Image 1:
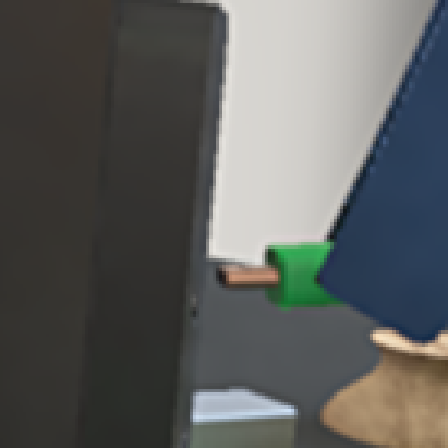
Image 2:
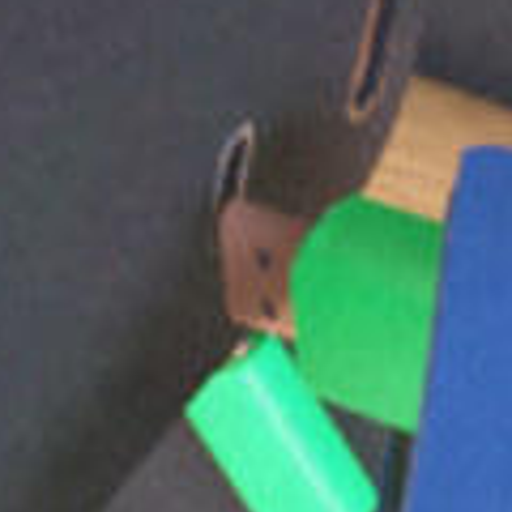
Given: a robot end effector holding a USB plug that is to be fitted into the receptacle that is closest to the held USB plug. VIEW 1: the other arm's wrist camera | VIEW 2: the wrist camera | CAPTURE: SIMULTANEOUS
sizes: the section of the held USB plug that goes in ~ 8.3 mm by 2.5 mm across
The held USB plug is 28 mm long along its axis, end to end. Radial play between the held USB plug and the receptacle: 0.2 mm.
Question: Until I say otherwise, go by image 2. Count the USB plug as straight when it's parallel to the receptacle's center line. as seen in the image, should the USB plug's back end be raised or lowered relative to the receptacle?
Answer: it should be lowered.
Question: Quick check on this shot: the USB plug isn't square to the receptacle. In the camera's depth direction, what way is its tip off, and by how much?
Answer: Away from the camera, 15°
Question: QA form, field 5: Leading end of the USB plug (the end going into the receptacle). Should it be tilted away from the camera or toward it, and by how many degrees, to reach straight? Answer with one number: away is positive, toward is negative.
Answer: -15°
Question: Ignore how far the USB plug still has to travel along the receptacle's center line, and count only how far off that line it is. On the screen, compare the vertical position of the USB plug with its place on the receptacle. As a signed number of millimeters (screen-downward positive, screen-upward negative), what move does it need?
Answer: -3.5 mm
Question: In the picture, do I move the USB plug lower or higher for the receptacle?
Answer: Move it higher in the picture.
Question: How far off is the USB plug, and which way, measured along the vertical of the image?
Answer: 3.5 mm toward the bottom
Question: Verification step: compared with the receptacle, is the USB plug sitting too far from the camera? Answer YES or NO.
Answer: NO
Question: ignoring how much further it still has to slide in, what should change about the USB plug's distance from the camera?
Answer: make it farther
